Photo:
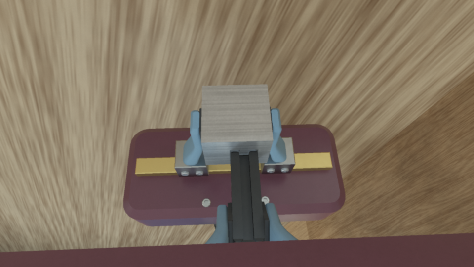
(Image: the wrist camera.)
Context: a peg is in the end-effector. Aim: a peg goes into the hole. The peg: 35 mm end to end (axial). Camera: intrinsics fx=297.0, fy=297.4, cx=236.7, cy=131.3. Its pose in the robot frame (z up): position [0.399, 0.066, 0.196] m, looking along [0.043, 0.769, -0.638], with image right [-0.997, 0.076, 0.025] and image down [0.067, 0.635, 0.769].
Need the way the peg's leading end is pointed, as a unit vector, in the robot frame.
[0.00, -0.21, -0.98]
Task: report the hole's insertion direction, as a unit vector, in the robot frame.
[0.00, -0.21, -0.98]
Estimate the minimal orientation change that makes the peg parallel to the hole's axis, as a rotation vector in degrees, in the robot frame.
[0, 0, 0]
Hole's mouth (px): [243, 155]
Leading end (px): [243, 155]
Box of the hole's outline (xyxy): [229, 149, 258, 161]
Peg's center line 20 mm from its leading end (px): [246, 202]
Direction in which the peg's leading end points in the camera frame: [-0.04, -0.89, 0.46]
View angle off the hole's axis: 67.3°
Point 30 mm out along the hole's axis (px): [247, 228]
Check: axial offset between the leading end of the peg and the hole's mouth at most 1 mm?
Yes
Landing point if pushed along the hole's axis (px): [243, 155]
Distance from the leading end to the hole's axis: 0.0 mm
